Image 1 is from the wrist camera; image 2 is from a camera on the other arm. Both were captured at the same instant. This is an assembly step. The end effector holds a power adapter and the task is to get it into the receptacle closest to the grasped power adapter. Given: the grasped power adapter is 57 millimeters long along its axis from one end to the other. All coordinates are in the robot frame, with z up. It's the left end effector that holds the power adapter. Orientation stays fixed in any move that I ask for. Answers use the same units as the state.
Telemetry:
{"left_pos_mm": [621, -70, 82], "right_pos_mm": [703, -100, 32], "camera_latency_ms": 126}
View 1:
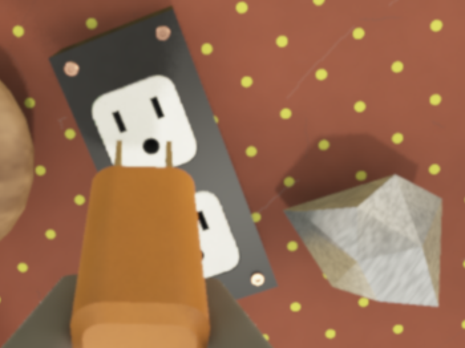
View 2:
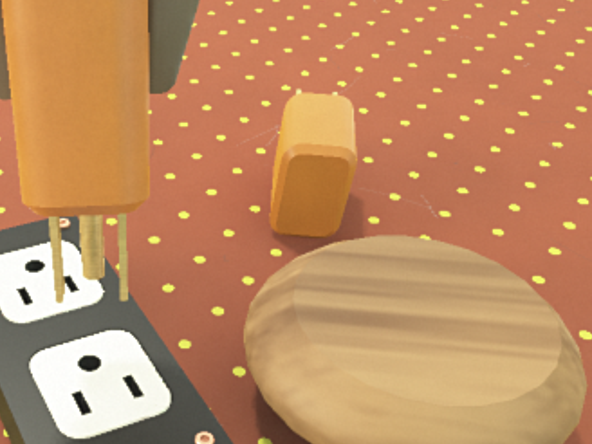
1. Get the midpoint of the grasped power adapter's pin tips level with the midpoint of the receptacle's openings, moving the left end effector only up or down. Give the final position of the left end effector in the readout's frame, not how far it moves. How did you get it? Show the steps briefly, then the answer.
Now at [621, -70, 82]
Move by [0, 0, -25]
x: 621 + 0 = 621
y: -70 + 0 = -70
z: 82 - 25 = 57
So: [621, -70, 57]
